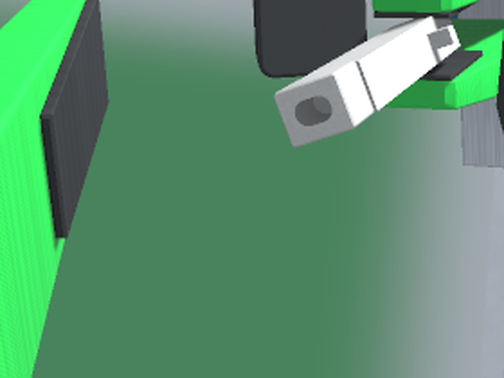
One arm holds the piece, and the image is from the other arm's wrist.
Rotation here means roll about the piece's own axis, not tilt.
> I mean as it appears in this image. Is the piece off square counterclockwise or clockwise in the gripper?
Counterclockwise
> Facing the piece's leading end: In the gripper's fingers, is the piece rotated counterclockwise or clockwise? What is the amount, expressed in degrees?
19 degrees counterclockwise
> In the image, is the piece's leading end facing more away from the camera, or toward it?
Toward
